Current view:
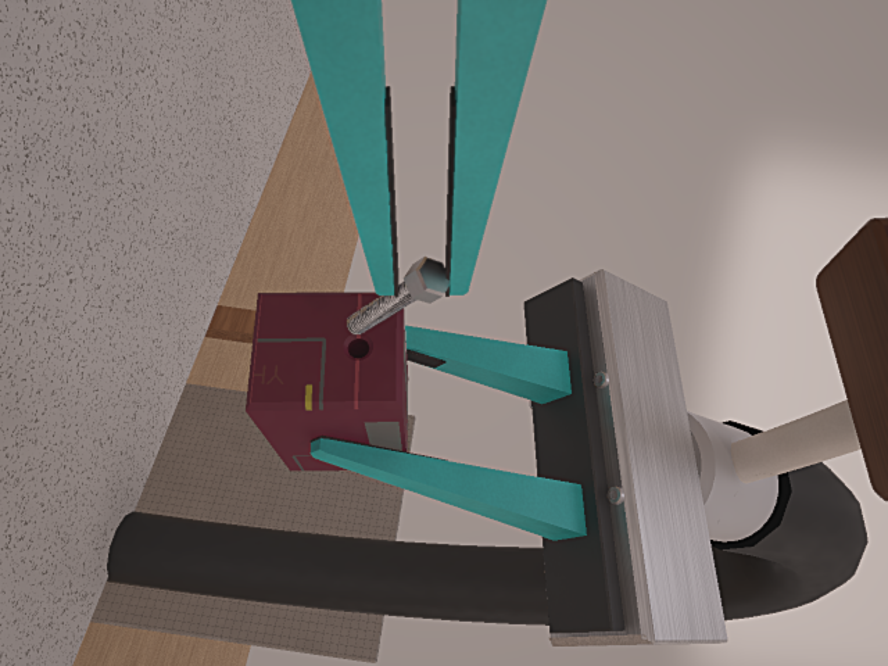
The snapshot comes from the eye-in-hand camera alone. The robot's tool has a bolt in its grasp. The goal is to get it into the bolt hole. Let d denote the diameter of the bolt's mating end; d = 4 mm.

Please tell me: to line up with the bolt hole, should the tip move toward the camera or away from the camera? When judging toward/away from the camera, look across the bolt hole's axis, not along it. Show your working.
Tip at (355, 325), bolt hole at (358, 346)
Gap along the axis ≈ 6.9 mm
Pushed straight in, it lands at (358, 340)
Its miss has a component of 6.5 px away from the camera
Scale that way ≈ 4.58 px/mm
Offset = 6.5 / 4.58 = 1.4 mm
=> Toward

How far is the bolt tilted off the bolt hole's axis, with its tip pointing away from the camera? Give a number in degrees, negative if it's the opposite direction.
+12

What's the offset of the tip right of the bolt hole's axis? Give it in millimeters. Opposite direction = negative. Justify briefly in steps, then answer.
Tip at (355, 325), bolt hole at (358, 346)
Gap along the axis ≈ 6.9 mm
Pushed straight in, it lands at (358, 340)
Its miss has a component of 1.5 px right
Scale that way ≈ 5.07 px/mm
Offset = 1.5 / 5.07 = 0.3 mm
=> +0.3

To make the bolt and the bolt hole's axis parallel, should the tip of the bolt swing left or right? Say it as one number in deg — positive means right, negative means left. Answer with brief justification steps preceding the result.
Tip at (355, 325)
20 mm back along its center line: (414, 288)
If it were straight, that would be at (343, 272)
The difference has a component of 65.9 px right
At about 6.04 px/mm, that's 65.9 / 6.04 = 10.9 mm
Its back end leans asin(10.9 / 20) = 33° that way, so its tip points left
=> +33

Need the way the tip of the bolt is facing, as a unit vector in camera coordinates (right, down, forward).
[-0.59, 0.30, 0.75]

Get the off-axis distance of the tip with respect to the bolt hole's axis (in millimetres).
1.5
